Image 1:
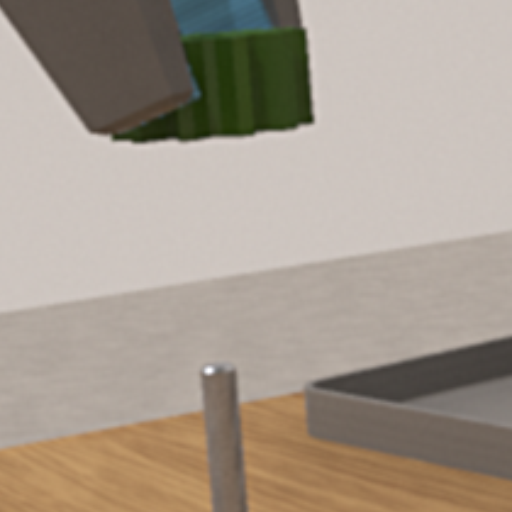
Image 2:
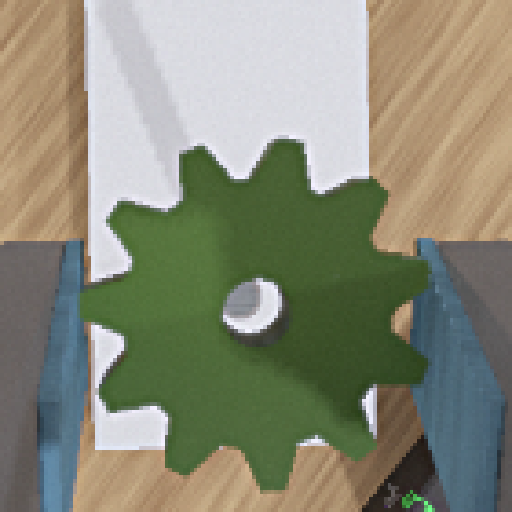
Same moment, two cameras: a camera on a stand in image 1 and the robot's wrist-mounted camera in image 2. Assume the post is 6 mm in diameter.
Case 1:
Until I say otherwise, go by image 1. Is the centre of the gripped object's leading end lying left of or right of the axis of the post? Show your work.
Leading end at [212, 131], post at [217, 364]
Gap along the axis ≈ 38.5 mm
Pushed straight on, it lands at [232, 364]
Its miss has a component of 14.2 px right
Scale that way ≈ 6.08 px/mm
Offset = 14.2 / 6.08 = 2.3 mm
Final answer: Right
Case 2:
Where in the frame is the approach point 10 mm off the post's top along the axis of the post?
[212, 305]
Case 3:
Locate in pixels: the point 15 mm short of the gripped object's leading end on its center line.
[204, 39]
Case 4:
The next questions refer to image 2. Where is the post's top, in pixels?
[239, 297]
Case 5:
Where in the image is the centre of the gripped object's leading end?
[249, 301]
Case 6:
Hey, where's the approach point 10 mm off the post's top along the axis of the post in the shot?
[242, 303]
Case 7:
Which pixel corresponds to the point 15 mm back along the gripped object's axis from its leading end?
[257, 313]
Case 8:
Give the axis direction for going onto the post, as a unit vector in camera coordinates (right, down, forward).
[0.00, -0.01, 1.00]
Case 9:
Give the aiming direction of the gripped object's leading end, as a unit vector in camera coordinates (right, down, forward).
[0.00, -0.01, 1.00]
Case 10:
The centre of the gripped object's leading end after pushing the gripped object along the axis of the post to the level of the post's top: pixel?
[234, 279]
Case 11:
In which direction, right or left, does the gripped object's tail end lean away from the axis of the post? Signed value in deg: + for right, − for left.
0
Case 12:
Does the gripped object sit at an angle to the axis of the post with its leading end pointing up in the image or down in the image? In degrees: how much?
0 deg
